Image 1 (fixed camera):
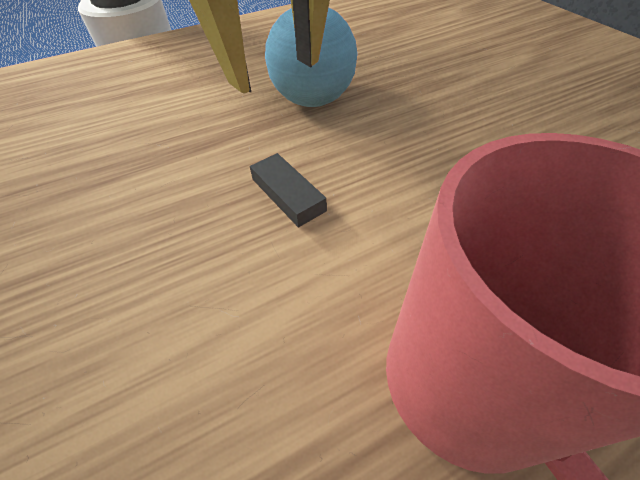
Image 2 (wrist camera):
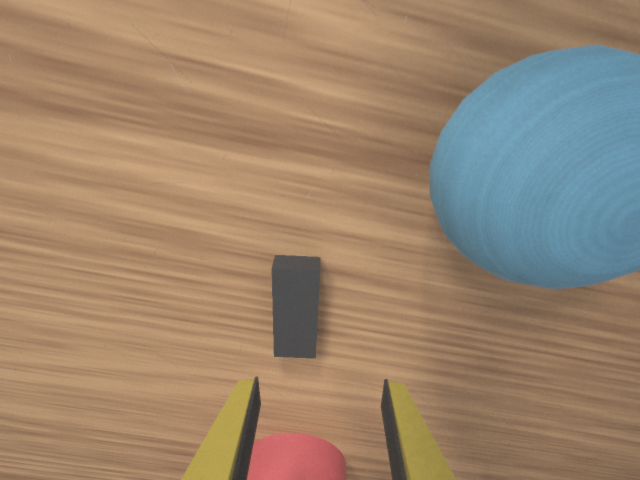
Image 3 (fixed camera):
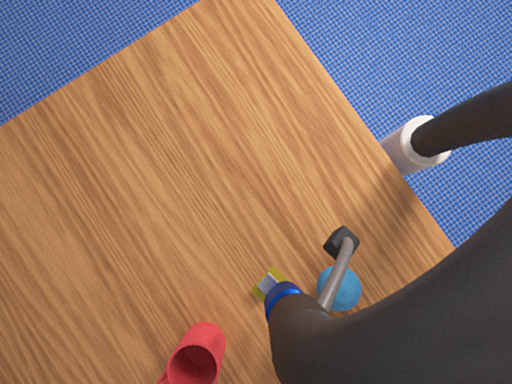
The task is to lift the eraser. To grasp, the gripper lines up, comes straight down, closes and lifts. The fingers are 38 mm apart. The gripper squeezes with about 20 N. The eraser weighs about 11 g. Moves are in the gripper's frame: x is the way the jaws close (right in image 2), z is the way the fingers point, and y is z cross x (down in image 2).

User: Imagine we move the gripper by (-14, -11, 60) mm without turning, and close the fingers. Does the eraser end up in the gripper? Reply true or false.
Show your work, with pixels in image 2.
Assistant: Open fingertips: (250, 260) and (334, 261)
Their height above the table: 8 mm
Way in: clear.
The fingers overlap it by 4 mm from their tips.
Width at the pads: 20 mm
Once gripped, the pads press on it head-on.
Weight: about 11 g
Center of mass: (296, 309), 26 mm horizontally from the middle of where it's gripped
The pads can hold that.
Answer: true

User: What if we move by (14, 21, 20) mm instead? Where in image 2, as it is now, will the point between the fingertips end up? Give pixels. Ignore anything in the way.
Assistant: (356, 384)

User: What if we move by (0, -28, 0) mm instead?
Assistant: (321, 322)
